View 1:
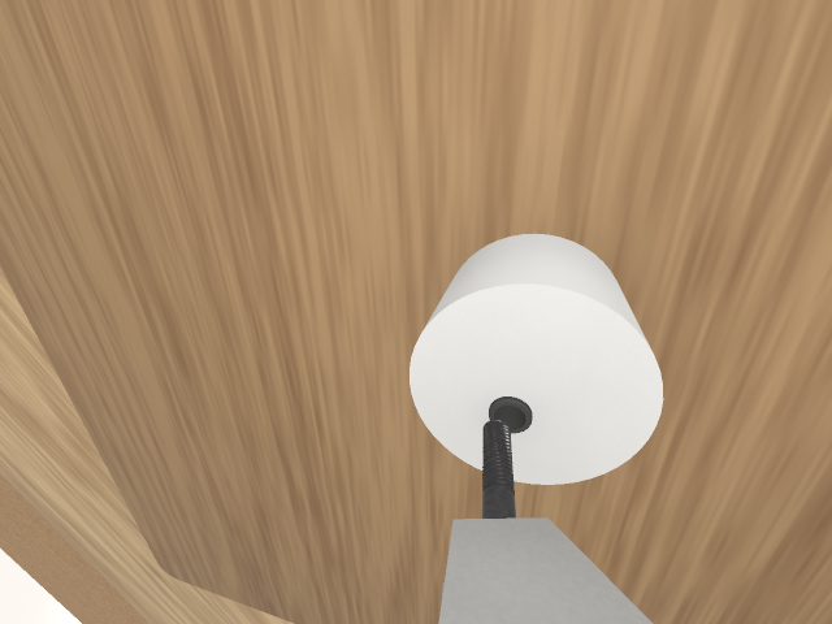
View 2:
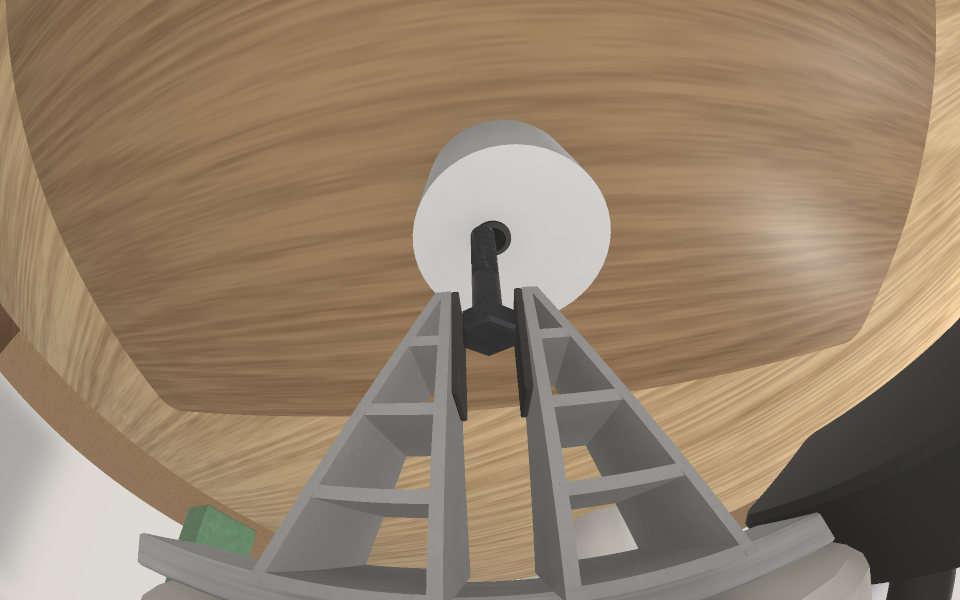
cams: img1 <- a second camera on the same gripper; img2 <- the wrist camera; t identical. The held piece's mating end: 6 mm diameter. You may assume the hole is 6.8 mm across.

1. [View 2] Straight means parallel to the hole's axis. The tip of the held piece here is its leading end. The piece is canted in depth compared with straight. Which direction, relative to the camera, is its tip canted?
Toward the camera
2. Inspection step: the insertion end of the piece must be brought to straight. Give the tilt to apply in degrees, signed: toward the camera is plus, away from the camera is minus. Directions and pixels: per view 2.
-7°
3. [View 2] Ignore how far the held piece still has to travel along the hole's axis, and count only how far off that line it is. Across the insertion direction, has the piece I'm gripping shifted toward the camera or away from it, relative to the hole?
It has shifted toward the camera.
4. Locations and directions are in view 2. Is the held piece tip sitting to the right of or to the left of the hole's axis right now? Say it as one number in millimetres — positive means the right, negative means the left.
-2
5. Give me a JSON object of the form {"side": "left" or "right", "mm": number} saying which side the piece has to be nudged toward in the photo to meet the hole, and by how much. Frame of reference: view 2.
{"side": "right", "mm": 2}
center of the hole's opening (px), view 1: (509, 417)
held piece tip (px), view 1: (496, 429)
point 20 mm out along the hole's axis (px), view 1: (501, 493)
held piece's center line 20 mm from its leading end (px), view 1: (498, 510)
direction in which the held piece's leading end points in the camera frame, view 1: [0.17, -0.43, 0.89]
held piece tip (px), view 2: (482, 234)
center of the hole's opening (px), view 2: (492, 240)
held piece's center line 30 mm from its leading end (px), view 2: (488, 324)
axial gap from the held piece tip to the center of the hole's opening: 2 mm
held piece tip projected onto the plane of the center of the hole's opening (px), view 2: (482, 231)
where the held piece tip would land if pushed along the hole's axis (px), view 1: (497, 423)
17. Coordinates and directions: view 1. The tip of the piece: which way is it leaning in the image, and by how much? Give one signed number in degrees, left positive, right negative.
7°
